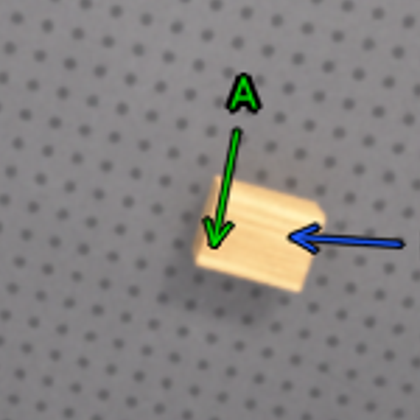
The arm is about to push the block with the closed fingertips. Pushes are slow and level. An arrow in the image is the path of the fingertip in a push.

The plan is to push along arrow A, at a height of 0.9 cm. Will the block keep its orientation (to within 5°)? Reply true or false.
false
